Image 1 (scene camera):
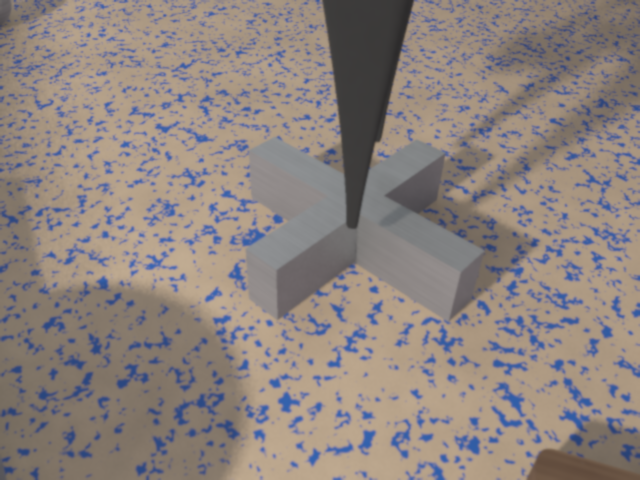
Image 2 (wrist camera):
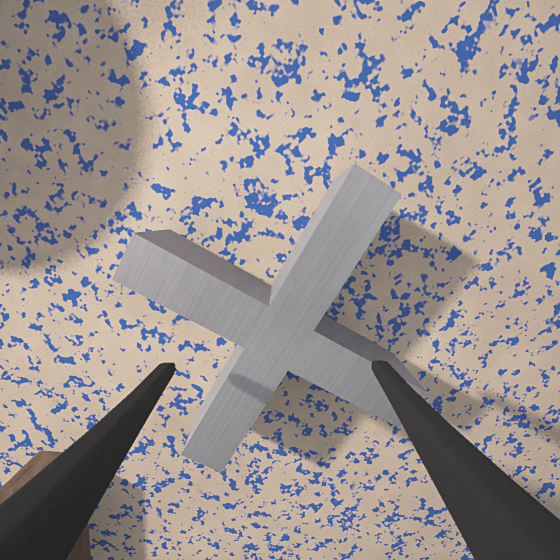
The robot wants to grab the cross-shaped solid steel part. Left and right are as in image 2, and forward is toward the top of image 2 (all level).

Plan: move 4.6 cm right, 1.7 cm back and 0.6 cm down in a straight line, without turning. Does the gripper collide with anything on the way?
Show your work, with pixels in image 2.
Path of the gripper's tip: (273, 366) to (393, 396)
Height above the table: 4.5 cm to 3.9 cm
Nothing is in the way.
Answer: No
